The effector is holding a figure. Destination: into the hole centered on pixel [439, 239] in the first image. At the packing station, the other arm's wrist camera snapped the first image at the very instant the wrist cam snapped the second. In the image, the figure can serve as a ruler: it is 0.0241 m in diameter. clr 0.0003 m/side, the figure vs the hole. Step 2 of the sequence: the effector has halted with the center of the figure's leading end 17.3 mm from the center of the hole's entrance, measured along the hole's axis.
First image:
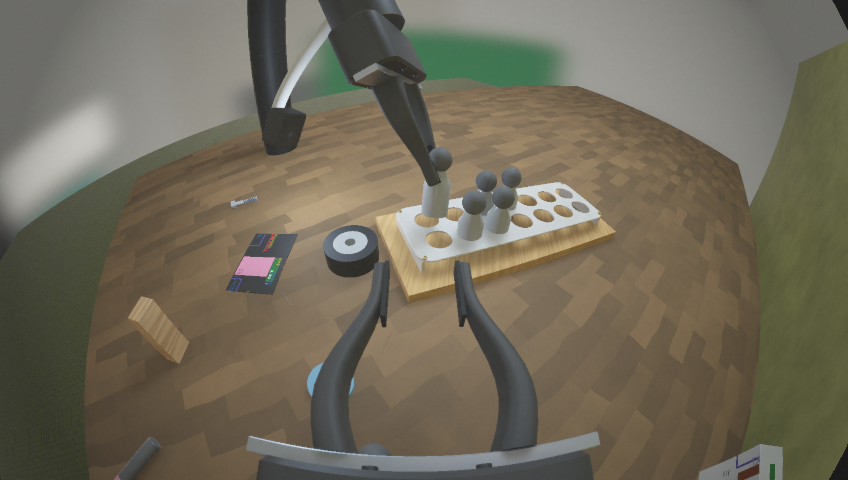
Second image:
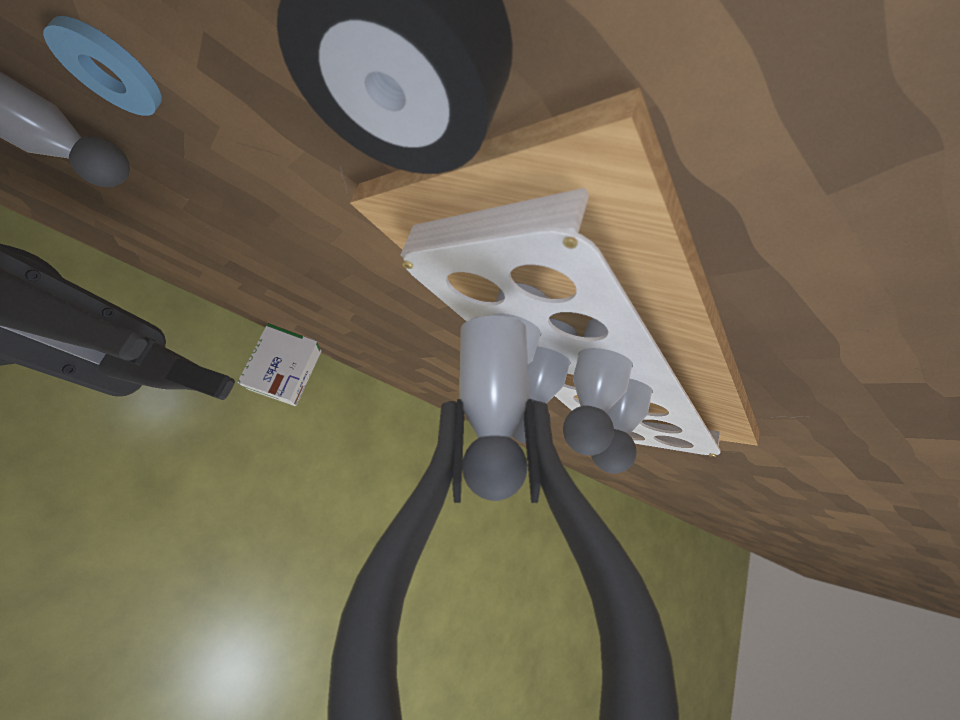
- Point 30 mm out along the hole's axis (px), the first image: [441, 212]
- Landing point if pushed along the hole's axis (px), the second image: [507, 288]
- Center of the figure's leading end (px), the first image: [434, 214]
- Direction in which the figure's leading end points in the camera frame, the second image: [0.00, -0.94, 0.33]
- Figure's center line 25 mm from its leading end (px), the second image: [494, 394]
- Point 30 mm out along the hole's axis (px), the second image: [450, 357]
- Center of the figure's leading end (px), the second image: [493, 328]
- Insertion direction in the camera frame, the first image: [-0.01, 0.77, 0.64]
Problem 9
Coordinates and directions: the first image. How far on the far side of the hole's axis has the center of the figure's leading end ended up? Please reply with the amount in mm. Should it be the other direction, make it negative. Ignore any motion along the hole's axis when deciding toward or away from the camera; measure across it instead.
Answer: 14.1
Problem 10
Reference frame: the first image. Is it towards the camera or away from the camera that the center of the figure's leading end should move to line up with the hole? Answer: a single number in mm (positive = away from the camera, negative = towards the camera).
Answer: -14.1
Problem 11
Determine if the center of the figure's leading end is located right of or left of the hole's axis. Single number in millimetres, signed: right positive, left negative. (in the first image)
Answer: -6.2
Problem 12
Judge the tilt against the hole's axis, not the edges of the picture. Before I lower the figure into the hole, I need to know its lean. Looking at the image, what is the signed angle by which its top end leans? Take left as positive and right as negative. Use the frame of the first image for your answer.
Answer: -2°
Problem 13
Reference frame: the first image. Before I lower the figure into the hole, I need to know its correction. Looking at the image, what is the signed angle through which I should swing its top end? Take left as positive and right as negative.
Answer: 2°
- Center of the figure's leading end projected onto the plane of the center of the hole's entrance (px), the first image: [433, 229]
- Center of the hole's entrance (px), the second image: [475, 289]
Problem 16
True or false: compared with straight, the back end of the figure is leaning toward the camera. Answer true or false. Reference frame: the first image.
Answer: false
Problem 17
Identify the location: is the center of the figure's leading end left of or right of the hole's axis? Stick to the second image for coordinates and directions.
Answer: Right
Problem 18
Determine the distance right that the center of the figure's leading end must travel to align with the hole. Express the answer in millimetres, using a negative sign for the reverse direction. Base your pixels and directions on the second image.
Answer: -11.4
